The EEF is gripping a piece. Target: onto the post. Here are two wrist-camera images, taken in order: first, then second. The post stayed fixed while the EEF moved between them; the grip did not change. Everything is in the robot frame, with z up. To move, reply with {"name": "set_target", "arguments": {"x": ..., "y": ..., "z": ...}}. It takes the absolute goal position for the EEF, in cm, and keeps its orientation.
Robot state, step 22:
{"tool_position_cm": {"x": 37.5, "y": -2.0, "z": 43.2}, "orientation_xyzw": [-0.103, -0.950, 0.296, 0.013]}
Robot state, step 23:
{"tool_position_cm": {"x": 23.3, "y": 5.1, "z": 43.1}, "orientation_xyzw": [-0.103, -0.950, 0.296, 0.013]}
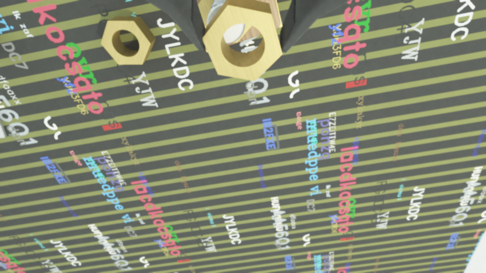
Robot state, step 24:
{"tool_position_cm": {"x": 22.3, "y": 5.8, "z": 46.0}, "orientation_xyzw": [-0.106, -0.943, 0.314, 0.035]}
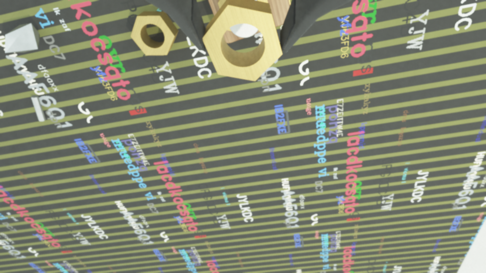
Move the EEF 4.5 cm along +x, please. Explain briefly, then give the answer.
Now at {"x": 22.3, "y": 5.8, "z": 46.0}
Move by {"x": 4.5, "y": 0.0, "z": 0.0}
x: 22.3 + 4.5 = 26.8
y: 5.8 + 0.0 = 5.8
z: 46.0 + 0.0 = 46.0
Answer: {"name": "set_target", "arguments": {"x": 26.8, "y": 5.8, "z": 46.0}}
